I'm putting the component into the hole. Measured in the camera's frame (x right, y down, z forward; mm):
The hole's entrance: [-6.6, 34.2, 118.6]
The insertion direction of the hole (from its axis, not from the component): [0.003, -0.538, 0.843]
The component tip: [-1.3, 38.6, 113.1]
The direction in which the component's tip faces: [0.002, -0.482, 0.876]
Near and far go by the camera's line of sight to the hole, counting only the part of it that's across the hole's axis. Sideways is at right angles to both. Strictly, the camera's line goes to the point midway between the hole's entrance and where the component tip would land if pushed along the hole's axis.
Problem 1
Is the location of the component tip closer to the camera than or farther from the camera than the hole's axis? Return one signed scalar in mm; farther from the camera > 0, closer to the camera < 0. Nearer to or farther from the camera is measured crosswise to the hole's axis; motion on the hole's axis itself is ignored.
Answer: 0.5

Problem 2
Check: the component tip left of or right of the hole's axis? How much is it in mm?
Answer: 5.3 mm right

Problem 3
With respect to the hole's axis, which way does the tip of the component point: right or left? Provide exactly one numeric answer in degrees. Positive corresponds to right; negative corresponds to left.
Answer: 0

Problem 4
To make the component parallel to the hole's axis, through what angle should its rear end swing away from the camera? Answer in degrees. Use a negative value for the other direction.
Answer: 4
